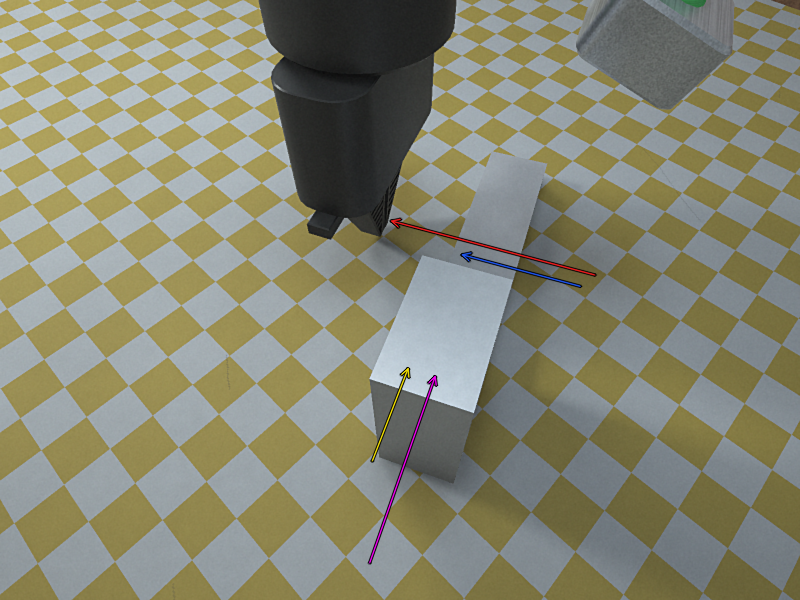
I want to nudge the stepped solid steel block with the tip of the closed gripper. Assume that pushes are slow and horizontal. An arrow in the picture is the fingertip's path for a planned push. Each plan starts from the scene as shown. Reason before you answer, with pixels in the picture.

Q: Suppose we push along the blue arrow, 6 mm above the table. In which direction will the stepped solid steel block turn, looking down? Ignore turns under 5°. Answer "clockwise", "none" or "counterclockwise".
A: Center of mass: (459, 326)
Path: (580, 286) to (462, 254)
Looking along the push, its line passes 50 mm right of the center of mass.
Pushing on the right turns it counterclockwise.
Answer: counterclockwise

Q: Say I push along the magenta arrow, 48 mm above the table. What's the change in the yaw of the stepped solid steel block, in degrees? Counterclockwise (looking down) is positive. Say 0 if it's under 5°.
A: Center of mass: (459, 326)
Path: (369, 562) to (435, 376)
The line of the push goes through the center of mass.
That leaves almost no lever to turn it.
Answer: 0
